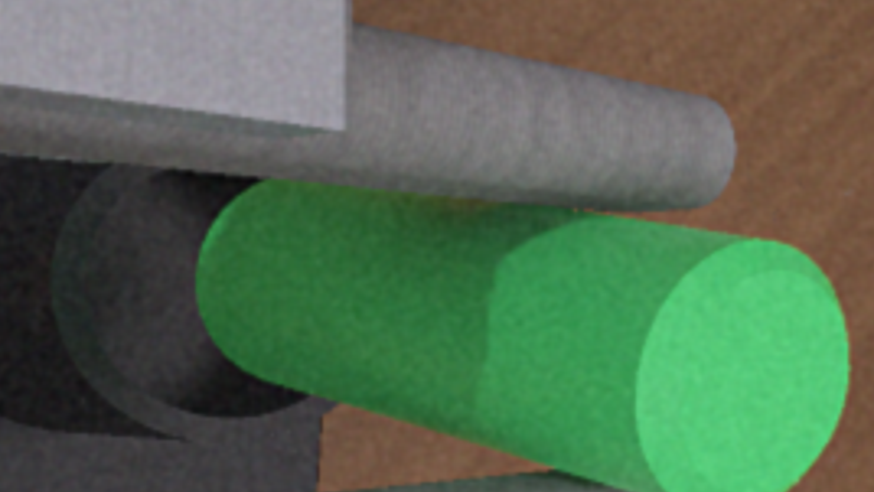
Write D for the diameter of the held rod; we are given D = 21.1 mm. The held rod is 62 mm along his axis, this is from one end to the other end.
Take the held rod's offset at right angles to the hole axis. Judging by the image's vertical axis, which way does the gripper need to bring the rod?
Down
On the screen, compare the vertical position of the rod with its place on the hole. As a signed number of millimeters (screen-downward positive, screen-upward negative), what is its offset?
-1 mm
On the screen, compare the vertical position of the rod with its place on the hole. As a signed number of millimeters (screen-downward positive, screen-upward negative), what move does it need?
+1 mm
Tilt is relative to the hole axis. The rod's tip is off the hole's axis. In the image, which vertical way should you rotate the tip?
Down
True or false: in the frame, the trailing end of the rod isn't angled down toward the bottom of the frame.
False
